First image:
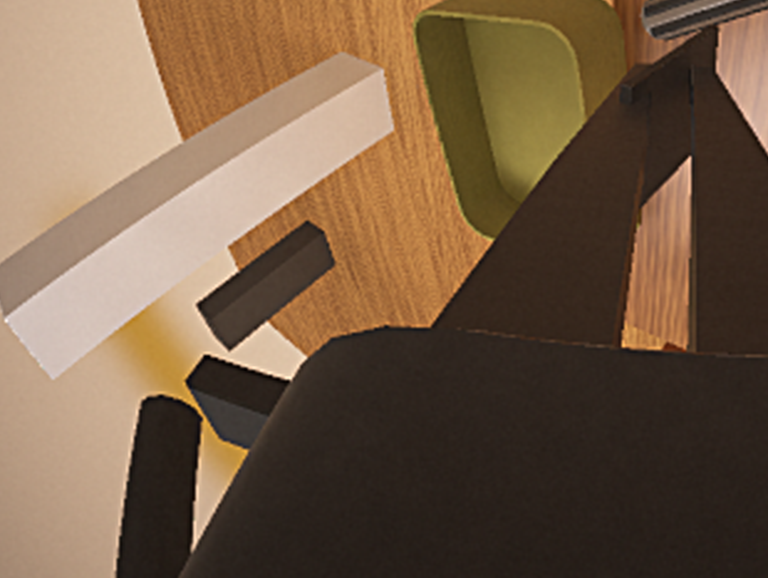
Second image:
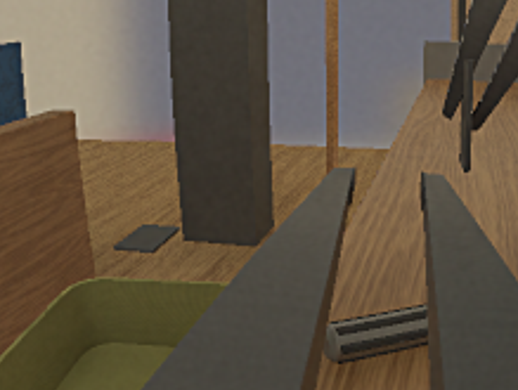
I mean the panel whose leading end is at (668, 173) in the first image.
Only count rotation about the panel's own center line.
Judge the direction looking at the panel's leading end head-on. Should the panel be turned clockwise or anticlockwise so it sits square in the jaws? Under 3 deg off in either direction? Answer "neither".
Clockwise
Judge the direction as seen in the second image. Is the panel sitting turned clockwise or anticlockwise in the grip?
Anticlockwise
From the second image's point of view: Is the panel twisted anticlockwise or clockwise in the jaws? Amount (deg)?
Anticlockwise, 24 deg
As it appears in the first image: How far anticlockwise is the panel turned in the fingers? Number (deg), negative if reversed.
-24
